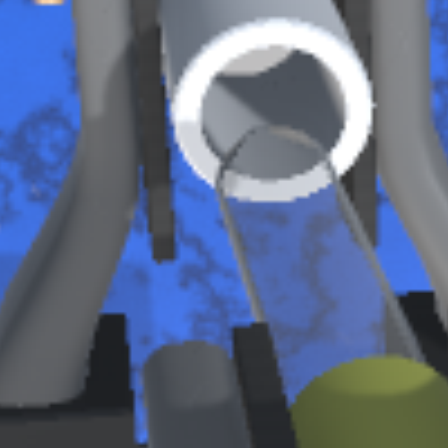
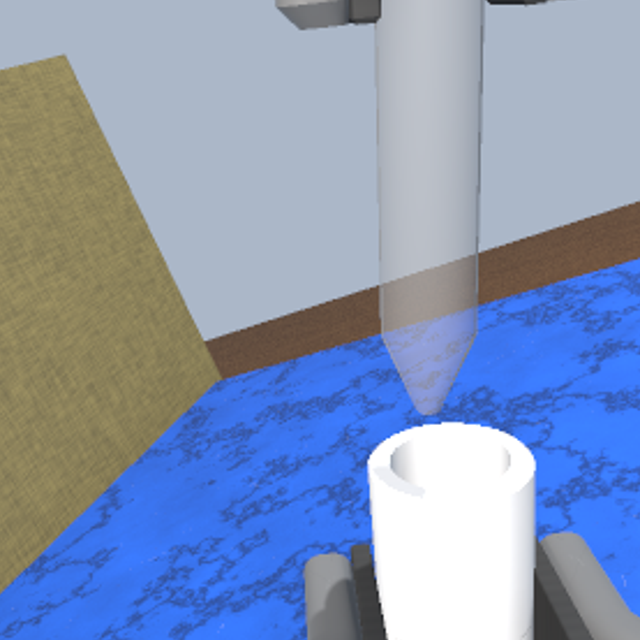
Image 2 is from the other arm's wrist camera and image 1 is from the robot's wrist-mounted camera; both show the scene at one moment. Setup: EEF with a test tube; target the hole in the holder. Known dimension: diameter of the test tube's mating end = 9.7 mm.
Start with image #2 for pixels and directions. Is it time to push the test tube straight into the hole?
Not yet. Swing the test tube's tail end 2.4° to the left, pivoting on its tip. Shift the test tube 0.0021 m to the right. Then push it straight in.
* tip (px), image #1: x=258, y=139
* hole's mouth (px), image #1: x=273, y=114
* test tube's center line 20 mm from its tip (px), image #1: x=299, y=246
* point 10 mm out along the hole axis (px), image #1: x=288, y=160
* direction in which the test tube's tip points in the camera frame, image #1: [-0.02, -0.33, 0.94]
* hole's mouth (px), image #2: x=449, y=459
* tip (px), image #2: x=428, y=409
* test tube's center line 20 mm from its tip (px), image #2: x=428, y=225
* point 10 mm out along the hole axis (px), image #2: x=446, y=374
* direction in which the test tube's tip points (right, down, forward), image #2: [0.07, 0.92, 0.39]
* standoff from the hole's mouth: 0.0060 m
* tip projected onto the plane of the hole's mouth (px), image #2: x=430, y=459
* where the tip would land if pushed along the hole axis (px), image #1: x=250, y=112
